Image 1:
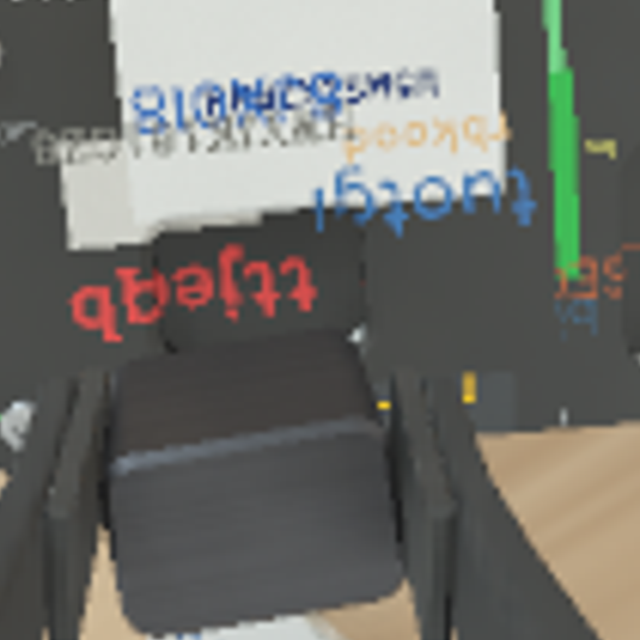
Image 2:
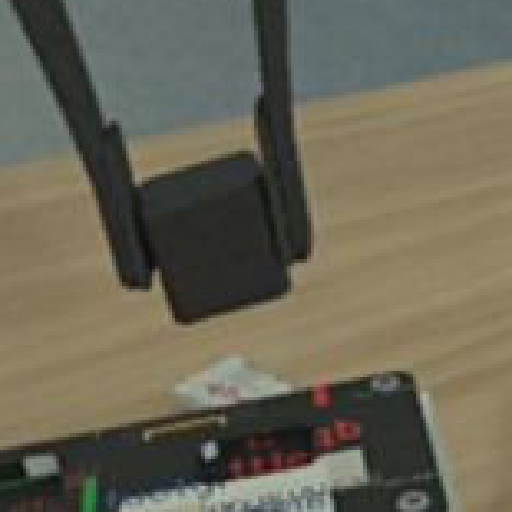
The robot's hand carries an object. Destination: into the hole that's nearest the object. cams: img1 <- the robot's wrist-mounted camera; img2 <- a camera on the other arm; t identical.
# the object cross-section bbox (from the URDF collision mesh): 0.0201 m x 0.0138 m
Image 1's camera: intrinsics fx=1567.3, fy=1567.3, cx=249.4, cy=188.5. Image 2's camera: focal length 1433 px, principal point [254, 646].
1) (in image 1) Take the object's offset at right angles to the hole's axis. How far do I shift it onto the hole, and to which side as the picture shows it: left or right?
1.6 mm to the right

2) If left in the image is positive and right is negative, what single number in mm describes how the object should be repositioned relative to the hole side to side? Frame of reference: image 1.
-1.6 mm

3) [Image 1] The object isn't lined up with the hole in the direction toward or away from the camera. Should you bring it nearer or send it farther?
Nearer

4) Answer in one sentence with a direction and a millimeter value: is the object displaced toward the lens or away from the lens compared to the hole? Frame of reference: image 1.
It is displaced 1.5 mm away from the lens.

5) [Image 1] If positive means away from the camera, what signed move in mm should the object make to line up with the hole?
-1.5 mm

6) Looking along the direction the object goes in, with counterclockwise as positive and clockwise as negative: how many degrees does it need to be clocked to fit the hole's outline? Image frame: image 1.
-4°

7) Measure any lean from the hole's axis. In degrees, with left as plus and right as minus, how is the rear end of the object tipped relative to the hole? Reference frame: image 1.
-3°

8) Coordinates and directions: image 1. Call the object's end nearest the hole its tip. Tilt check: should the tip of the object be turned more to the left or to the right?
right

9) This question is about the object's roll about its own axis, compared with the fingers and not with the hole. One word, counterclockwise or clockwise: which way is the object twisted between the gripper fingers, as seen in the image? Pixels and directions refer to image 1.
counterclockwise

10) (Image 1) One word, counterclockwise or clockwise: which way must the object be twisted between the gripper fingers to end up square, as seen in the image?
clockwise

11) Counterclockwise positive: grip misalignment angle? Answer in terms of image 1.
+9°
